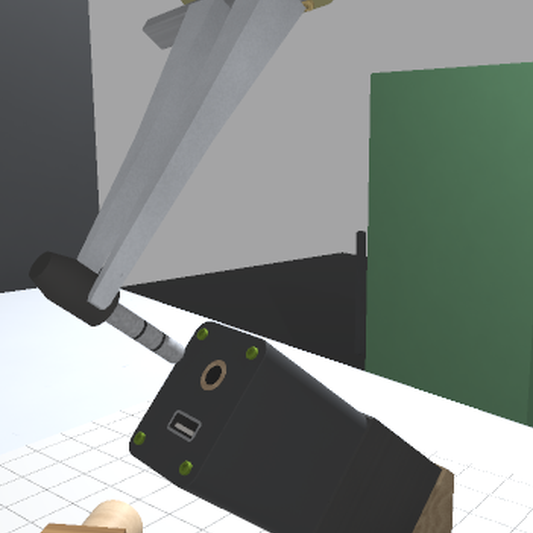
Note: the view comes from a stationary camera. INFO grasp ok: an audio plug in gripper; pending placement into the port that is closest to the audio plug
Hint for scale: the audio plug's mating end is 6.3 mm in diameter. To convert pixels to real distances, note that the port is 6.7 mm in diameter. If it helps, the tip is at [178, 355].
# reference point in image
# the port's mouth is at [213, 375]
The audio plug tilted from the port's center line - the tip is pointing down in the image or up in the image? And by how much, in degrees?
0°
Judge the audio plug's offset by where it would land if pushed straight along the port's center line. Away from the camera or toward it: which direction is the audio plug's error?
Away from the camera.
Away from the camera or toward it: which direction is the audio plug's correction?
Toward the camera.
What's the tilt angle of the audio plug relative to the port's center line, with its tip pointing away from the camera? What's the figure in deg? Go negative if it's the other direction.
0
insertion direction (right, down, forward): [0.58, 0.53, 0.62]
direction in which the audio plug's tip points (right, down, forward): [0.58, 0.53, 0.62]
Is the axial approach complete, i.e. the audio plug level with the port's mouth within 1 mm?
no
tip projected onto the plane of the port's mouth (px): [207, 374]
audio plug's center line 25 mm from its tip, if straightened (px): [117, 315]
